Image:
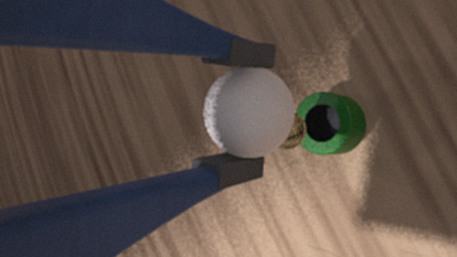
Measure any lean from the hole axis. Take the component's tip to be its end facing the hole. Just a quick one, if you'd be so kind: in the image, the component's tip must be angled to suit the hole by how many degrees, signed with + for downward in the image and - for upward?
-10°
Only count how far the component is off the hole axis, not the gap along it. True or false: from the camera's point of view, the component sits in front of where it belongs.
False
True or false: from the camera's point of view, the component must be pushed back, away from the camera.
False
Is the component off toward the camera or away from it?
away
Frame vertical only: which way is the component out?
Toward the bottom
